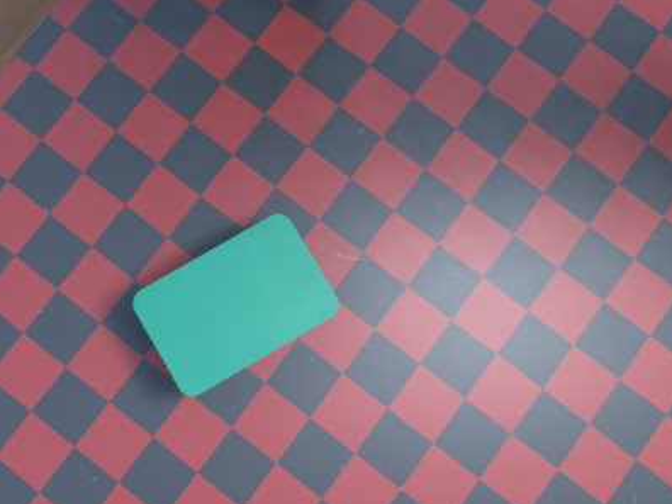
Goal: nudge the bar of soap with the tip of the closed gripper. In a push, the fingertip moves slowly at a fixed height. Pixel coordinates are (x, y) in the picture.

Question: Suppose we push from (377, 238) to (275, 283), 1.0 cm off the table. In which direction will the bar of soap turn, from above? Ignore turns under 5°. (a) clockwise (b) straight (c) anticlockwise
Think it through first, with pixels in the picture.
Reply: In the picture, it goes mostly left.
The center of mass is at (232, 304).
The push's line passes through the center of mass.
Pushing left, through the center of mass, slides it with almost no turn.
Answer: b
